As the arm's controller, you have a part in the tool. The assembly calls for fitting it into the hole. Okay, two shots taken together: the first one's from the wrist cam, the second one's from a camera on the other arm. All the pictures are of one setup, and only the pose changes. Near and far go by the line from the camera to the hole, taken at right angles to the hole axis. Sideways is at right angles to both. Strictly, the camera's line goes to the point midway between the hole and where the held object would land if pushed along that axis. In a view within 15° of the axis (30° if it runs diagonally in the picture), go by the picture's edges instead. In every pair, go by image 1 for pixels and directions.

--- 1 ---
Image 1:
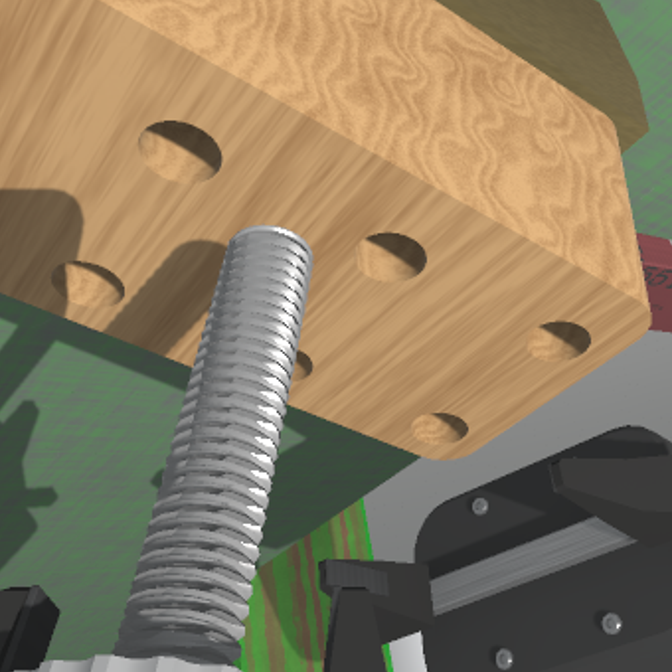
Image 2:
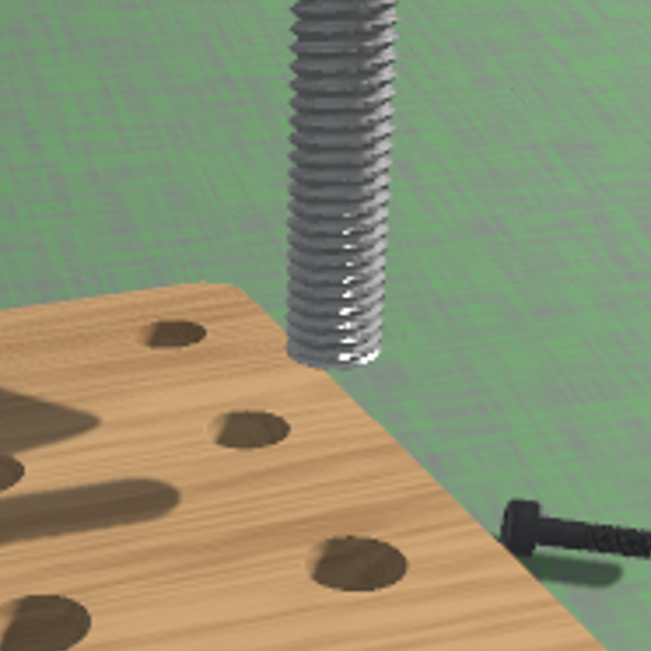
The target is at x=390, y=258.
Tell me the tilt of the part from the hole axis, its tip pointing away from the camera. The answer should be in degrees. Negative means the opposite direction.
0.0

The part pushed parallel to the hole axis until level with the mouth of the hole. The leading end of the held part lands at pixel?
x=289, y=174

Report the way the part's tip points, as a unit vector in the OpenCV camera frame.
[0.00, -0.69, 0.72]

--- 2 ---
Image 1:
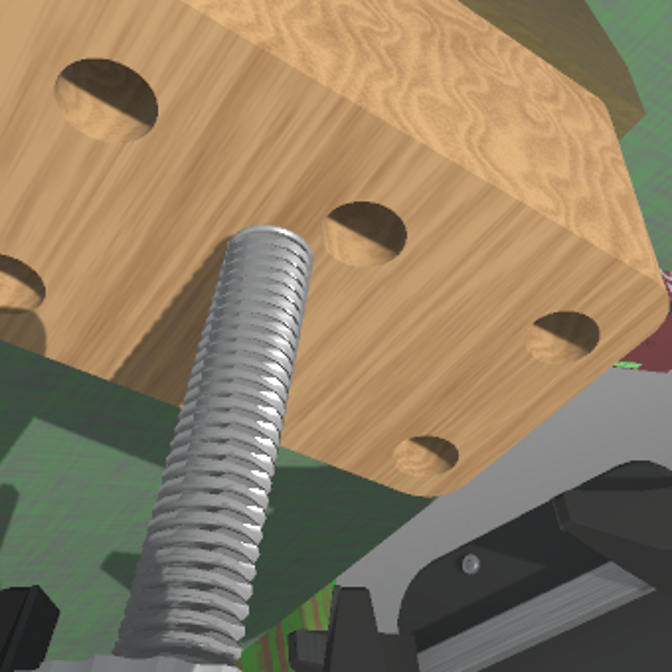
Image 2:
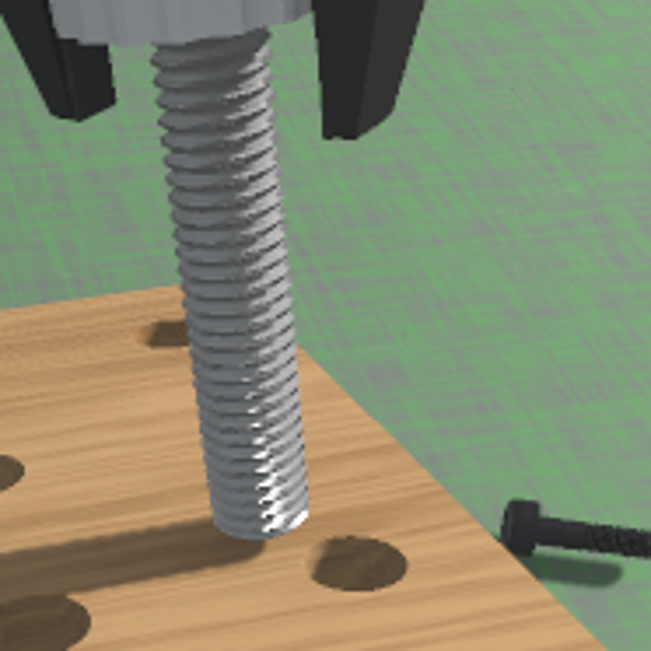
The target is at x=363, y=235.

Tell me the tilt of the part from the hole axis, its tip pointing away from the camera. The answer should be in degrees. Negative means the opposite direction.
-5.8

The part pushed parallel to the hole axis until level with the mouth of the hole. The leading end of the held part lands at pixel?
x=273, y=239

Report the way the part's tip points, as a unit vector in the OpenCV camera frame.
[0.00, -0.69, 0.72]

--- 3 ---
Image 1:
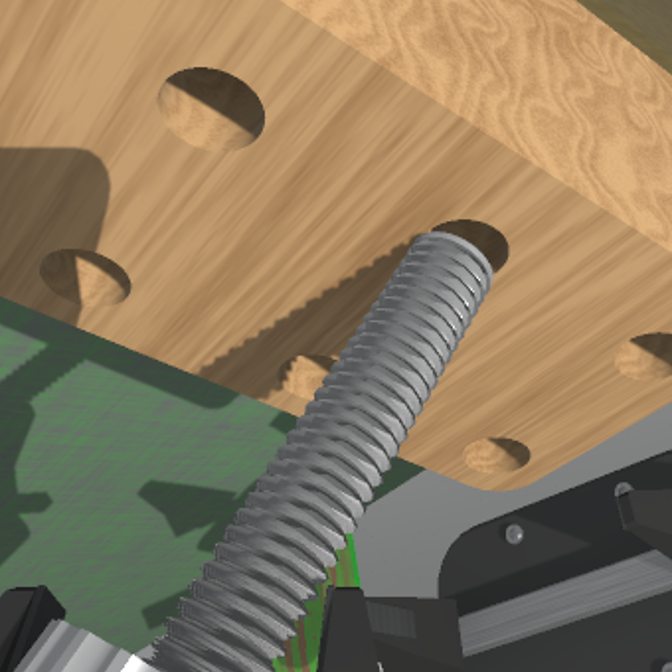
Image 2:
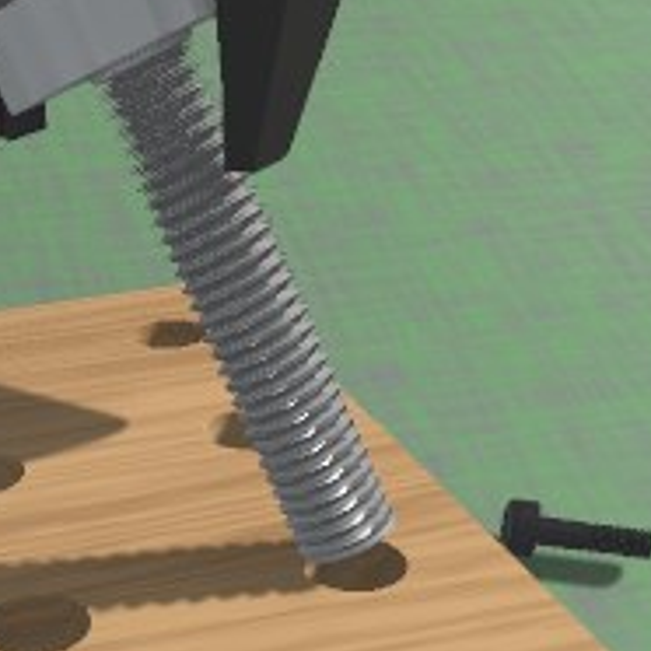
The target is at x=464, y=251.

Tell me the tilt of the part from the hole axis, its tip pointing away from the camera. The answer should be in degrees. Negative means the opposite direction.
-4.8

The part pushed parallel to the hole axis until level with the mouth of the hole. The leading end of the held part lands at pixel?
x=454, y=247

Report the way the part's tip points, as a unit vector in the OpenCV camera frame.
[0.42, -0.68, 0.61]

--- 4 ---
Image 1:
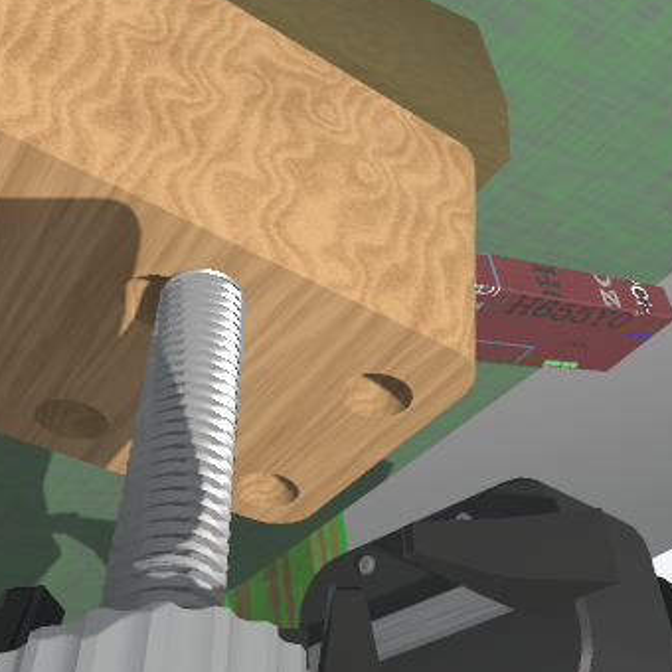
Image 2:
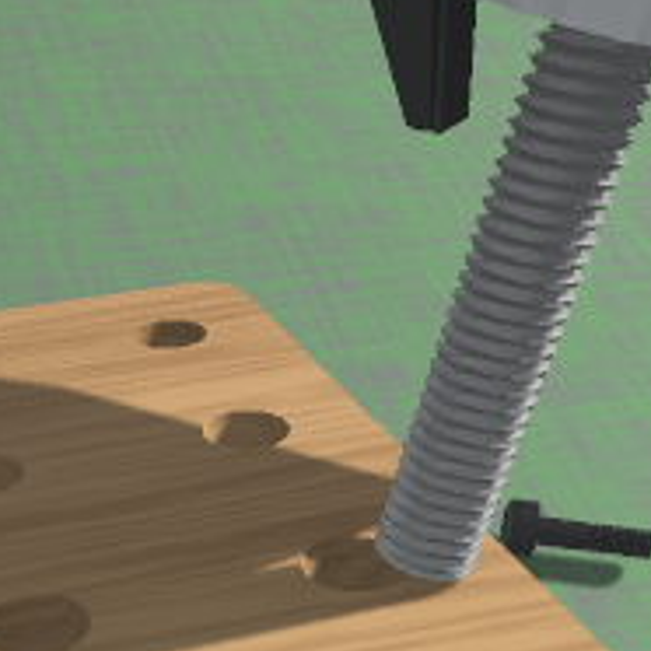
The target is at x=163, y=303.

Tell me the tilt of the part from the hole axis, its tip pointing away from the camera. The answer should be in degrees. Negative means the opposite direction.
11.9

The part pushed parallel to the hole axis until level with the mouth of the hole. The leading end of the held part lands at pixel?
x=206, y=289

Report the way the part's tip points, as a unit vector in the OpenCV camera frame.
[-0.18, -0.54, 0.82]

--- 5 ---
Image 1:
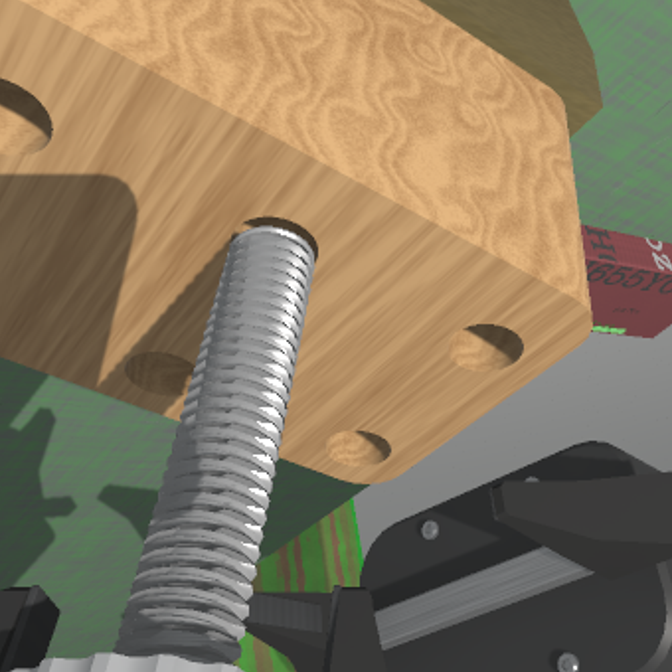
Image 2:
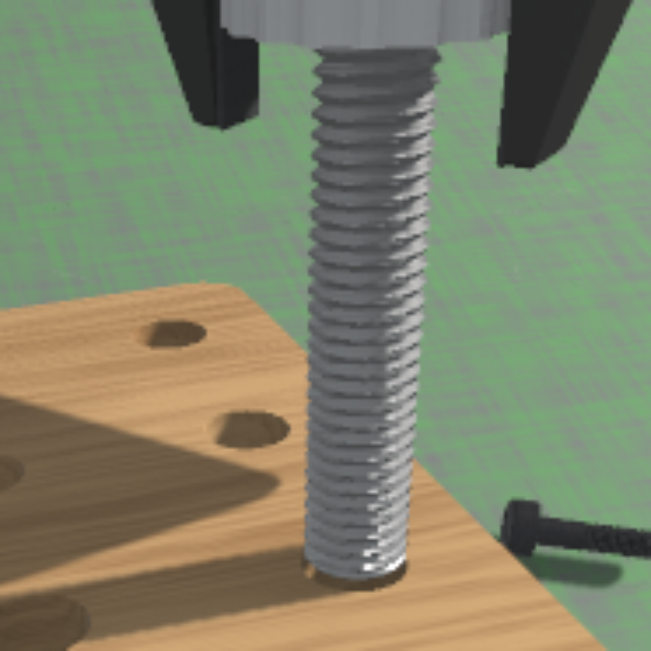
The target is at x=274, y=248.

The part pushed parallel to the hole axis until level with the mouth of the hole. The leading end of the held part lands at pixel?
x=274, y=248

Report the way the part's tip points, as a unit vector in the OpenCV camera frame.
[0.00, -0.69, 0.72]
